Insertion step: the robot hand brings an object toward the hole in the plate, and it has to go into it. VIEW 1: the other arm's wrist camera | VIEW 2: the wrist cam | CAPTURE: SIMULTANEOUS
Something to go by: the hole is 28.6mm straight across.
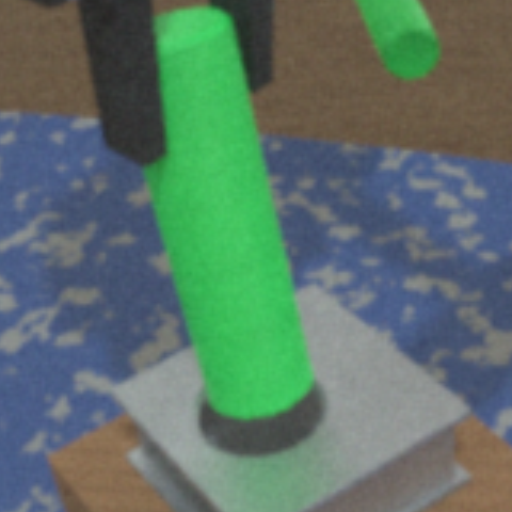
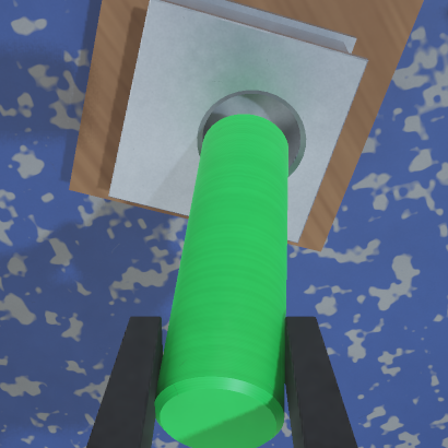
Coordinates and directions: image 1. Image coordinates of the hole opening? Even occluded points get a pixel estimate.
[258, 407]

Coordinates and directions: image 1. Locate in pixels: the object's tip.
[262, 390]

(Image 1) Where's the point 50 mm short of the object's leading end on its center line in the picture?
[210, 193]

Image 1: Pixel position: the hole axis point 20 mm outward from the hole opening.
[248, 341]

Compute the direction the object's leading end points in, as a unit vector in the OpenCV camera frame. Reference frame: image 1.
[0.16, 0.80, 0.58]

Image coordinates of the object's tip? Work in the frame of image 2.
[245, 147]

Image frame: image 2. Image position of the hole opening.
[251, 142]

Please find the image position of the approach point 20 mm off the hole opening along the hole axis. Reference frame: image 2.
[251, 173]

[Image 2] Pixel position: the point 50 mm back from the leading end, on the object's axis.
[232, 276]

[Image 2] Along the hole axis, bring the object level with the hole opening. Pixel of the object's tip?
[245, 141]

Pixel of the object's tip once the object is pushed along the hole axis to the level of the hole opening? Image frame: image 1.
[264, 404]

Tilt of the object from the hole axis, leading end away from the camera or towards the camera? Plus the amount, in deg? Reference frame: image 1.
Towards, 10.3 degrees

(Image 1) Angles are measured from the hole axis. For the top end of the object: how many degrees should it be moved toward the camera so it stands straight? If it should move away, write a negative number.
+10.3°

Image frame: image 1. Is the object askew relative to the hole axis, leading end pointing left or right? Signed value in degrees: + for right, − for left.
5.4

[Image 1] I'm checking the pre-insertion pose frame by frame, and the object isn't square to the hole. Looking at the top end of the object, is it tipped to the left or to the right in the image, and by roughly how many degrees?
To the left, about 5.4°

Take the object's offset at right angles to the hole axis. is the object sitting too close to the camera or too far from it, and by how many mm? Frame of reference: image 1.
too far from the camera, 1.0 mm

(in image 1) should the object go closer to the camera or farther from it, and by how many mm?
closer to the camera, 1.0 mm
